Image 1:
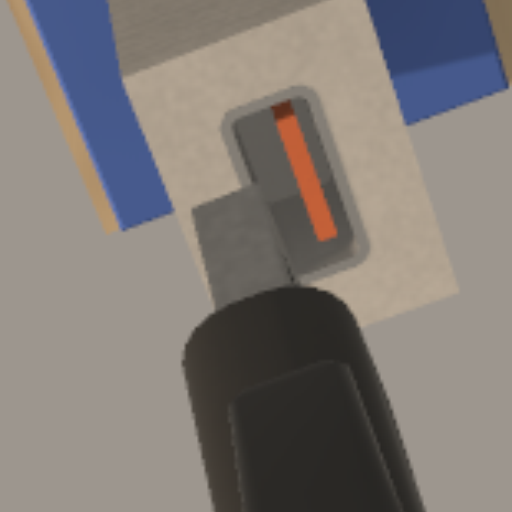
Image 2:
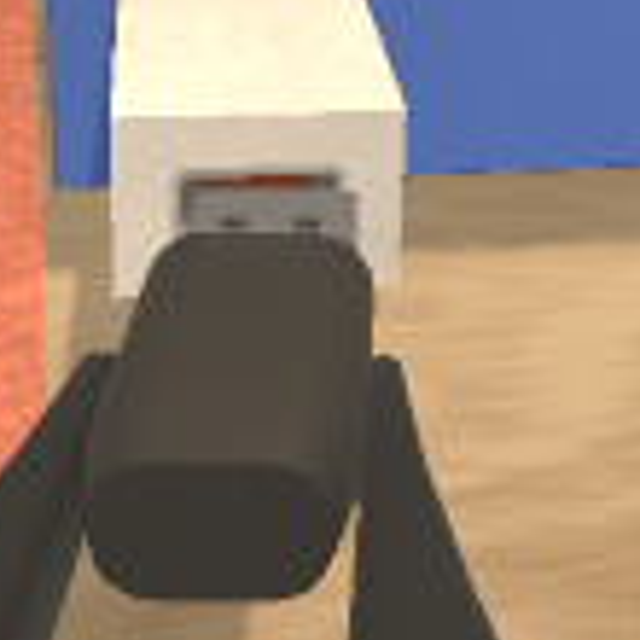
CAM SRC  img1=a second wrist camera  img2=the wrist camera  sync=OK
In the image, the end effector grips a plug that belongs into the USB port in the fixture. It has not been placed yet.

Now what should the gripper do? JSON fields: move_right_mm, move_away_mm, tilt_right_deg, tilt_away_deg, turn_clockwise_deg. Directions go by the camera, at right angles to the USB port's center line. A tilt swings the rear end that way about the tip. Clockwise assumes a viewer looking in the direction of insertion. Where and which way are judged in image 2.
{"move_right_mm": -1.4, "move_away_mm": 3.8, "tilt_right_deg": 10, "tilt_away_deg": 2, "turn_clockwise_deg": 2}
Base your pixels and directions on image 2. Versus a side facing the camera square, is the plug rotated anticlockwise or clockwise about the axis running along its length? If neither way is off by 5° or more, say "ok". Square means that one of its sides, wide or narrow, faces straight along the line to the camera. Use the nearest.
anticlockwise
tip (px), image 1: x=253, y=263
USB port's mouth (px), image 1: x=296, y=189
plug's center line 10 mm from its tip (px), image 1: x=281, y=363
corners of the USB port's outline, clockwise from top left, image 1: x=228, y=121, x=304, y=93, x=361, y=254, x=288, y=280
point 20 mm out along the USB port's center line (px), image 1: x=344, y=333
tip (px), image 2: x=278, y=214
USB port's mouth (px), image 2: x=259, y=204
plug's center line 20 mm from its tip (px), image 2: x=247, y=361
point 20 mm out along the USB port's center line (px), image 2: x=277, y=337
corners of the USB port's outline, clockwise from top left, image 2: x=180, y=178, x=337, y=172, x=335, y=229, x=181, y=236
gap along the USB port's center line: 9.5 mm
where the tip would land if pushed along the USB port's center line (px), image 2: x=270, y=160
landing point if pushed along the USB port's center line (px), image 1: x=236, y=199
